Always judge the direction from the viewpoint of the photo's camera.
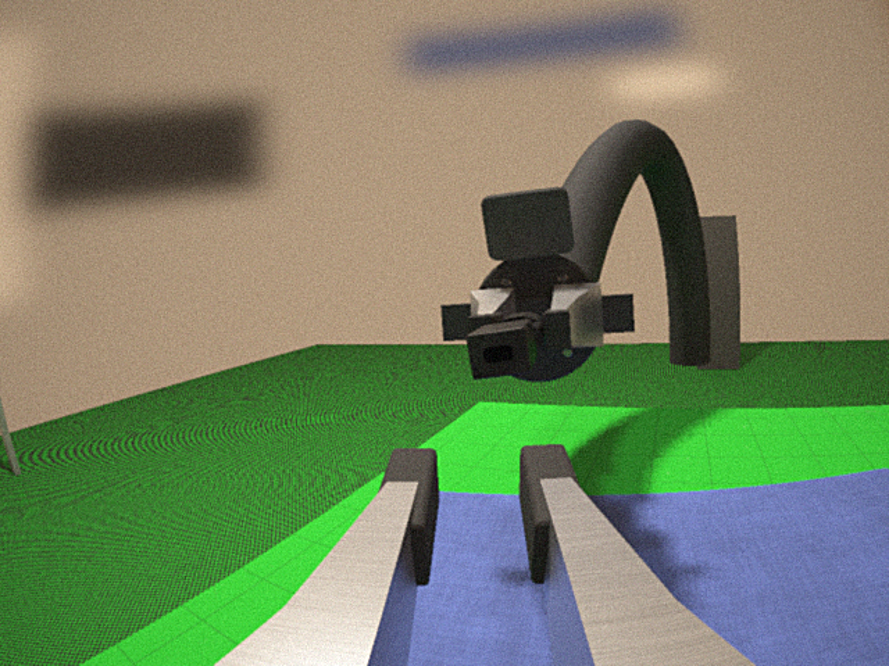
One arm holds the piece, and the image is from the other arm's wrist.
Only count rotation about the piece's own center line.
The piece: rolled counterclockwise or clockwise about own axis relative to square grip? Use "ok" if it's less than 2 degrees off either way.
Counterclockwise
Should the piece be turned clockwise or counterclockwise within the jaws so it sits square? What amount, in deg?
Clockwise, 5 degrees
